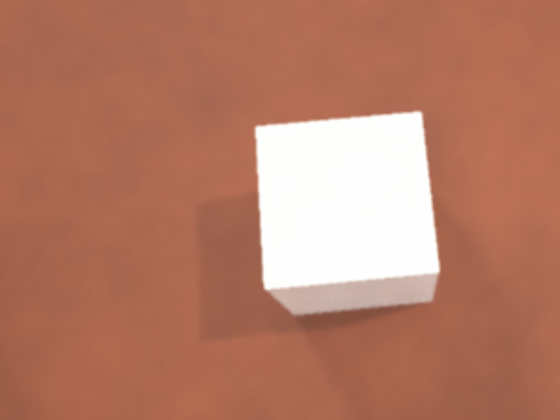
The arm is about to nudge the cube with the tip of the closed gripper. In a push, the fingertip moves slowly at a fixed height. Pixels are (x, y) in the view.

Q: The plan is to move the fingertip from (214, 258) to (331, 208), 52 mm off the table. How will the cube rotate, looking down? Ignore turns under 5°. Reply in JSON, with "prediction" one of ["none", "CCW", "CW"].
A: {"prediction": "none"}
